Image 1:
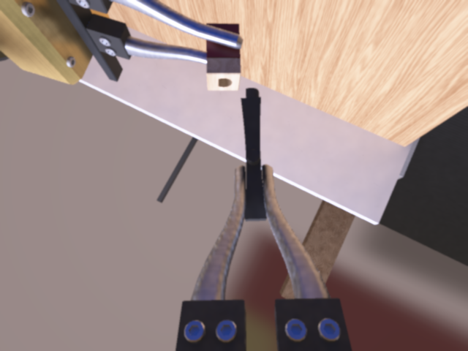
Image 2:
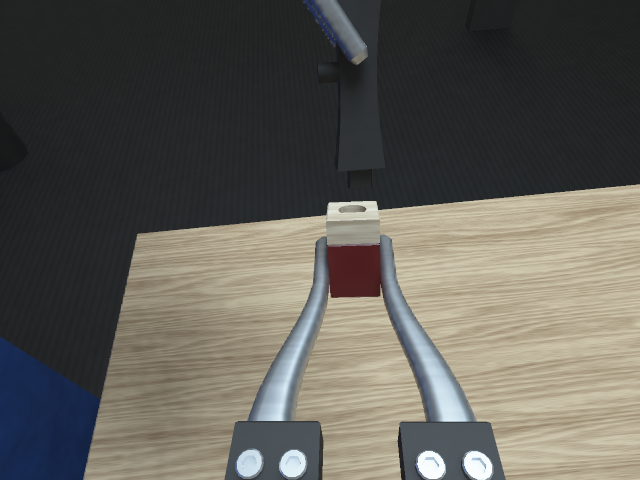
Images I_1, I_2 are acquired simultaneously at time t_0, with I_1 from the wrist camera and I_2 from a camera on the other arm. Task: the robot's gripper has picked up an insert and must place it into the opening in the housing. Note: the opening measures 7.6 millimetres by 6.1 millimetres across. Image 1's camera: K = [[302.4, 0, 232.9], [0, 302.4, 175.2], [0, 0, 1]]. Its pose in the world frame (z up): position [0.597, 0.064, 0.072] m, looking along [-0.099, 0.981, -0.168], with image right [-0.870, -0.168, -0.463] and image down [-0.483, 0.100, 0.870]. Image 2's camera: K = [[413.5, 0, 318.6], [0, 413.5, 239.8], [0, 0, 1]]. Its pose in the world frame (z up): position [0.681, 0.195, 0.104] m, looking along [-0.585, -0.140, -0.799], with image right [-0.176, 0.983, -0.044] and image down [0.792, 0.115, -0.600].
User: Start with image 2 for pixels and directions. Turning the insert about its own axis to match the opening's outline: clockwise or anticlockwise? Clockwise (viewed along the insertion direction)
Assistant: clockwise
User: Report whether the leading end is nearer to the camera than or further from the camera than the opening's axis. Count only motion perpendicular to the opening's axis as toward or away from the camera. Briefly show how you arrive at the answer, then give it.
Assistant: Image 2: leading end at (359, 186), opening at (352, 209)
Image 1: leading end at (250, 91), opening at (223, 82)
Let g be the gap along the axis, d the offset away from image 2's camera, and s the offset to the right in image 2
s ≈ 2.3 mm
In image 2 it looks 6.7 mm out along the axis: 0.94 g + 0.34 d = 6.7
In image 1 it looks 11.7 mm across the axis (right is positive): 1.0 d - 0.04 s = 11.7
Solving: g = 2.9 mm, d = 11.8 mm
=> further
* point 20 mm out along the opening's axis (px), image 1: (224, 126)
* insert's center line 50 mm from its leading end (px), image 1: (255, 206)
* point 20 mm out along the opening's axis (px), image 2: (349, 135)
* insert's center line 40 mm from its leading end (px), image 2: (355, 36)
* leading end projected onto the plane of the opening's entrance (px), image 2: (360, 195)
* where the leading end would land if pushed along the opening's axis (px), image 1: (250, 85)
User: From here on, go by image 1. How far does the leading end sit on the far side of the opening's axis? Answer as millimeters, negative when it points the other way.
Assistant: 3.3
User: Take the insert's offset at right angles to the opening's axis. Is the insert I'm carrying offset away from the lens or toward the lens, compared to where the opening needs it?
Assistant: It's offset away from the lens.
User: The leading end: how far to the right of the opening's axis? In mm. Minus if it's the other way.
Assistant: 11.6
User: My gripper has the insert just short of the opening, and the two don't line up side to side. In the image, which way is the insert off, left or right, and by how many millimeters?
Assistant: Right, 11.6 mm
